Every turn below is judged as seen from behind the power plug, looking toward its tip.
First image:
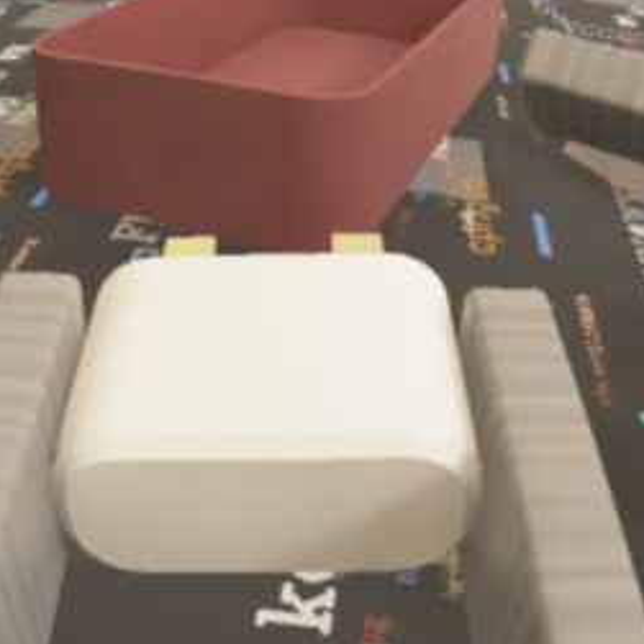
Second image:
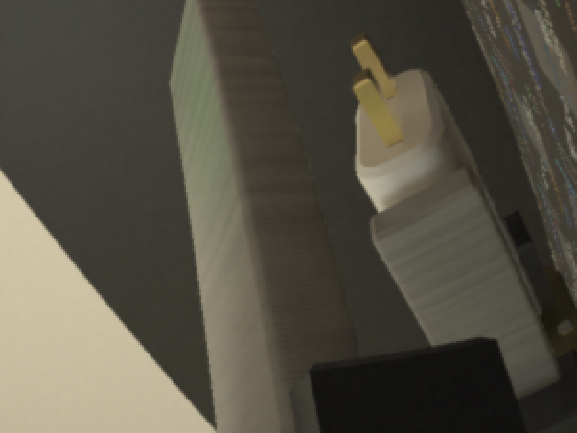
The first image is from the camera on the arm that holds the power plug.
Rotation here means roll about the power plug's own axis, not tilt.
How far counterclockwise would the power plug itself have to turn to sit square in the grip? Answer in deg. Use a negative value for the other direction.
-4
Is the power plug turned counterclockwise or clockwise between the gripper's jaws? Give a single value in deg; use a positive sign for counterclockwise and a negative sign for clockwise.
+4
